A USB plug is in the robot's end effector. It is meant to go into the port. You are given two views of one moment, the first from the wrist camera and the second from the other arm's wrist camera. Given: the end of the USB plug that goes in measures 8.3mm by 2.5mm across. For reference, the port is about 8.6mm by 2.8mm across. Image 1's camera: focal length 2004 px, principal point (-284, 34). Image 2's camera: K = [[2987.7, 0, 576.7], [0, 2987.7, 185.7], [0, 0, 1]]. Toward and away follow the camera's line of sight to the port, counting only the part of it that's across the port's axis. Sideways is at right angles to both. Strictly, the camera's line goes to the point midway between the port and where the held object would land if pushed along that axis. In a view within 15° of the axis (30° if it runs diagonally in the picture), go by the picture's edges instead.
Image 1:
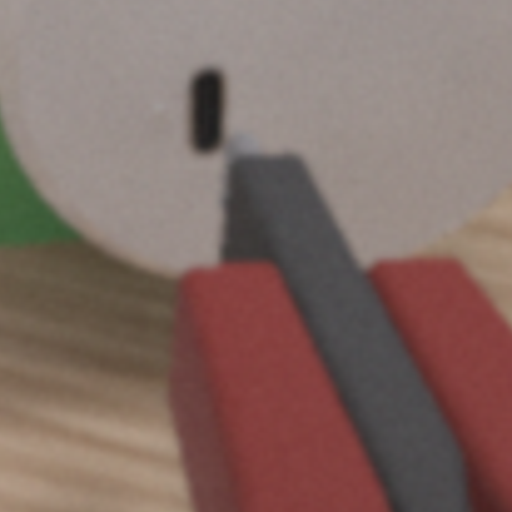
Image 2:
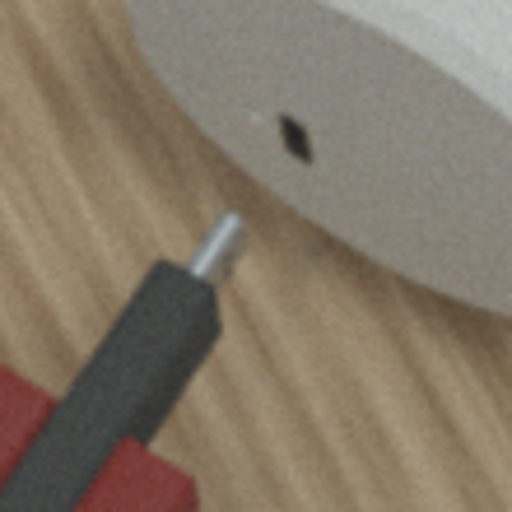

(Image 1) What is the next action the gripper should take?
Twist the USB plug 4° counterclockwise, as seen from its tail end. Then push it straight in.
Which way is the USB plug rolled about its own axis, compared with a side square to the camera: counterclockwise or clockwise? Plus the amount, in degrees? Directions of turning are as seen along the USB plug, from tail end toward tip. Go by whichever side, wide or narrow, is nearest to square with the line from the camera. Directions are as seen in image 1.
26° clockwise
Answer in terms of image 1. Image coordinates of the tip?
(236, 171)
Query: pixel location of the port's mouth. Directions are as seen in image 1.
(207, 111)
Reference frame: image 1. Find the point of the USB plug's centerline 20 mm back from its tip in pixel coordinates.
(304, 314)
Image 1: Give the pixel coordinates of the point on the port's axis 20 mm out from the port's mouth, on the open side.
(268, 236)
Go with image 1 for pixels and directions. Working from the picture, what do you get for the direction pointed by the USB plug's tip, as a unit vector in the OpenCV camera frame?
[-0.02, -0.47, 0.88]
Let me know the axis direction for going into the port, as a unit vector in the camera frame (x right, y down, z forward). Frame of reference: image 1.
[-0.02, -0.46, 0.89]
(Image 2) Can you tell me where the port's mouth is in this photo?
(296, 139)
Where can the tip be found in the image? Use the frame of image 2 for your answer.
(235, 229)
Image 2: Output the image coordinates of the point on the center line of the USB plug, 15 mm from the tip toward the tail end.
(142, 368)
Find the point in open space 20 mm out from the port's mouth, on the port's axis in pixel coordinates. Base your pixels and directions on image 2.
(174, 319)
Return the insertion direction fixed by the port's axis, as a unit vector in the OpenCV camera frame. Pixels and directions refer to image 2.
[0.49, -0.79, 0.37]
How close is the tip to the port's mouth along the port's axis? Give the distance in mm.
10.1 mm
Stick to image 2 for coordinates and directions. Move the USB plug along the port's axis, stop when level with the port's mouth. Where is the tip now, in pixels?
(296, 139)
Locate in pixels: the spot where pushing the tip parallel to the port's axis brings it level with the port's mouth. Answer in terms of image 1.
(207, 111)
